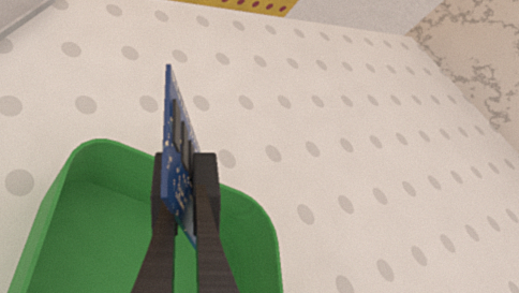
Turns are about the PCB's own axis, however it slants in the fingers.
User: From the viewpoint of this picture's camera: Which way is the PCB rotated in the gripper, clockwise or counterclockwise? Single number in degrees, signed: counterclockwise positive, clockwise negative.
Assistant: 9.8
